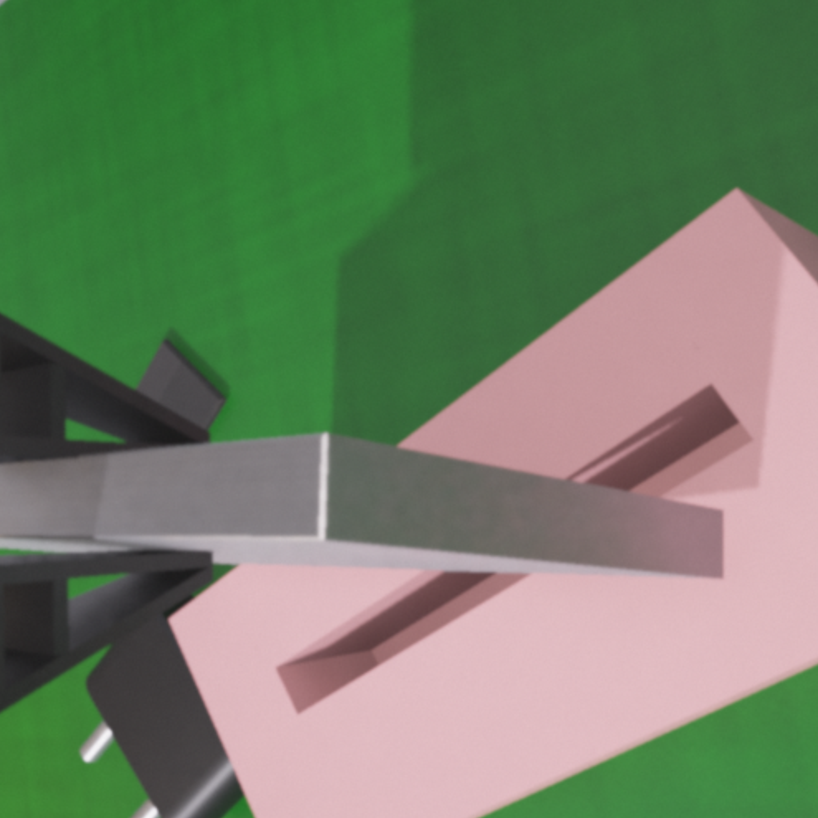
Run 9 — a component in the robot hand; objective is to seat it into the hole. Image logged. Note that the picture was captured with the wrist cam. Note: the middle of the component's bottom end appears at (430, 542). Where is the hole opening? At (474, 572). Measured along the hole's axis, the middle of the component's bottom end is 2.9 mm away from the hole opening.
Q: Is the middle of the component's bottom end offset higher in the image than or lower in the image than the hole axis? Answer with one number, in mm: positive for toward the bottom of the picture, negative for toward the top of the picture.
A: -4.1

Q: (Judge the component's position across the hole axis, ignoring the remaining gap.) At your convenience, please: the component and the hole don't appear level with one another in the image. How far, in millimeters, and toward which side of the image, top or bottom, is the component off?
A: Toward the top, 4.1 mm

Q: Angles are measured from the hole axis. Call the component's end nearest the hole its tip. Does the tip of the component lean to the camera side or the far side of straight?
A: It leans to the camera side, by 4°.

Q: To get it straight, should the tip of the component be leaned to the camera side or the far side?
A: Lean it 4° to the far side.

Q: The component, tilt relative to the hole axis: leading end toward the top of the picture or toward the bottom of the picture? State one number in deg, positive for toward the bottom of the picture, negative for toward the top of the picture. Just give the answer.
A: +6

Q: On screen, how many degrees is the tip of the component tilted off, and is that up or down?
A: 6°, down

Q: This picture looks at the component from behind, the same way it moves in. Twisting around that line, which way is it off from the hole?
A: Clockwise.

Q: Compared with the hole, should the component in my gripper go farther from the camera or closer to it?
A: It should go closer to the camera.
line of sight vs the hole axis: 28 degrees
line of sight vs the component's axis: 34 degrees
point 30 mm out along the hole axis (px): (331, 587)
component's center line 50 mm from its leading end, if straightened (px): (146, 559)
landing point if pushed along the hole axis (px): (443, 541)
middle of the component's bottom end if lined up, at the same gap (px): (463, 574)
